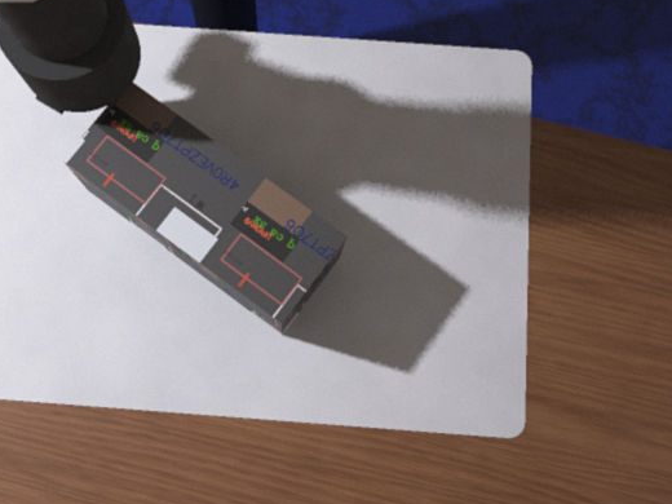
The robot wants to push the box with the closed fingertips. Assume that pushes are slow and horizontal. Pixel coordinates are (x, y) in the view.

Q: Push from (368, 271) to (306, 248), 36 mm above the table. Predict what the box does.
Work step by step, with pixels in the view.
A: In the view, it goes mostly left.
The center of mass is at (208, 212).
The push's line passes through the center of mass.
Pushing left, through the center of mass, slides it with almost no turn.
Answer: It slides along with almost no turn.
